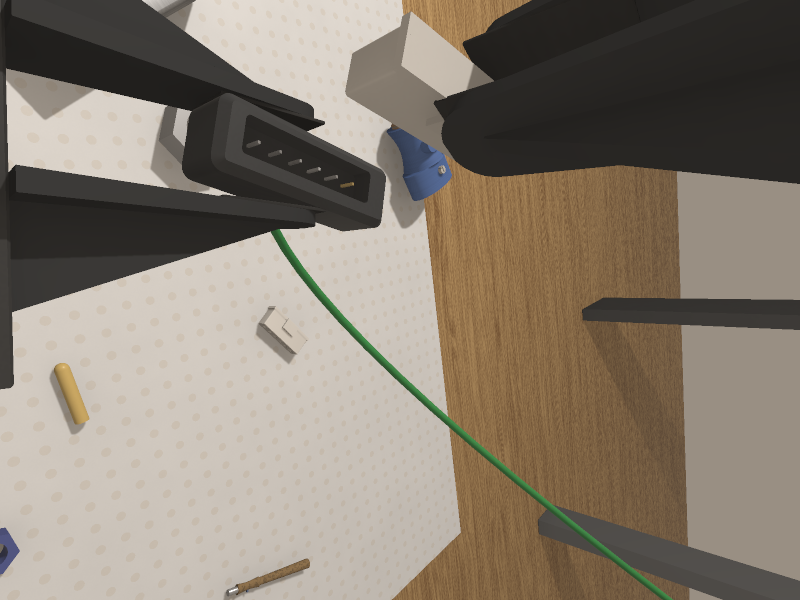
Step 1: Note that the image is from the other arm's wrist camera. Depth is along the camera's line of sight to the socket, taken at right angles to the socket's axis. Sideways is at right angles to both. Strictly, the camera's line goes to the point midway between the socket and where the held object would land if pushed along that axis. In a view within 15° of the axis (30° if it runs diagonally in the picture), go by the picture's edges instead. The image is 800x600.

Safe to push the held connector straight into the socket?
Not yet. Tilt the held connector's back end 6° farther from the camera, pivoting on its leading end. Roll it 3° counterclockwise, as seen from its back end. Move the held connector 2.5 mm down in the image and 1.2 mm closer to the camera. Then slide it straight in.
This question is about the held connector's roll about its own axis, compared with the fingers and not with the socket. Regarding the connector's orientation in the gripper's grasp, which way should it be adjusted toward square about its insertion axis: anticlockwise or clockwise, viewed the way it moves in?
Clockwise
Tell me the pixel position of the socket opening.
[314, 163]
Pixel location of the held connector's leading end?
[422, 120]
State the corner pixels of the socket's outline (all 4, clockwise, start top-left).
[247, 112], [370, 173], [367, 204], [241, 152]
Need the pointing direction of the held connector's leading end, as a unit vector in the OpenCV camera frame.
[-0.67, -0.04, 0.74]
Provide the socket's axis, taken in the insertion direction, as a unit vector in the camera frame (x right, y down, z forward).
[-0.75, -0.01, 0.66]
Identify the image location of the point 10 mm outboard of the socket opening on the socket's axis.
[340, 156]
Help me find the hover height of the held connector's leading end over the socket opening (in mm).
35.2
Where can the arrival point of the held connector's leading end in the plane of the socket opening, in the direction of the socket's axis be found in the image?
[314, 152]
